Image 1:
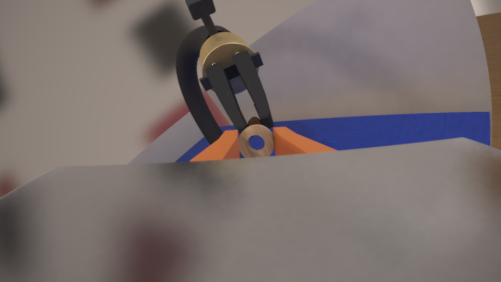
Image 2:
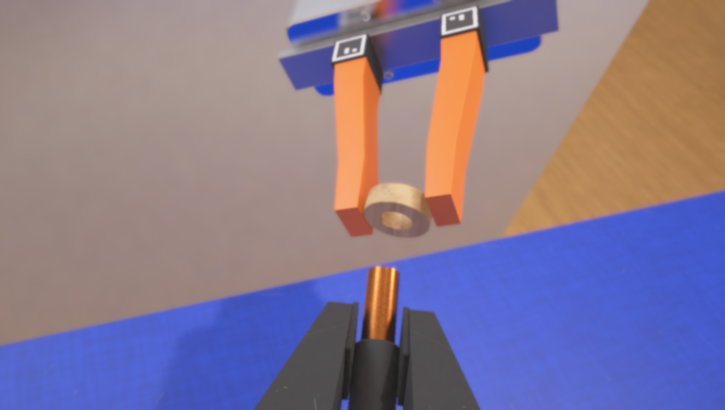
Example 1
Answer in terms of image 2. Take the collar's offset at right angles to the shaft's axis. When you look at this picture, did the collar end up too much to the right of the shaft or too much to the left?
right
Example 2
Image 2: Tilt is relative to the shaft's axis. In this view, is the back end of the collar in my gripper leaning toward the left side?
No
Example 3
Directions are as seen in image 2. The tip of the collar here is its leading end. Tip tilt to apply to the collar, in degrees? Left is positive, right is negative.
-9°
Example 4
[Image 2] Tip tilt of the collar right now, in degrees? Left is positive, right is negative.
+9°
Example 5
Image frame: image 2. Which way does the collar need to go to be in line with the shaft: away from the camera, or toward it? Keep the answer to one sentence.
It needs to go toward the camera.
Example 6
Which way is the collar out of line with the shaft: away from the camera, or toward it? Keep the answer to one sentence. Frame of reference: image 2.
It is out of line away from the camera.
